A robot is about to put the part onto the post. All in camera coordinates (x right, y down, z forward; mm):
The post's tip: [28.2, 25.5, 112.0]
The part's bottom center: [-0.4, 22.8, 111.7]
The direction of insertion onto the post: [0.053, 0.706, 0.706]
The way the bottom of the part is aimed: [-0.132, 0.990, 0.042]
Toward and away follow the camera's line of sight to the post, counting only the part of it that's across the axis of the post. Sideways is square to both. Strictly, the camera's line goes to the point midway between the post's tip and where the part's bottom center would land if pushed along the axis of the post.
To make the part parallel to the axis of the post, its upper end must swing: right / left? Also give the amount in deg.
4° left
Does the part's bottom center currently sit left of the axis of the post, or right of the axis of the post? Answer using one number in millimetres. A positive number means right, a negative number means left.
-28.4
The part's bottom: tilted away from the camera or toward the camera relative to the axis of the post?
toward
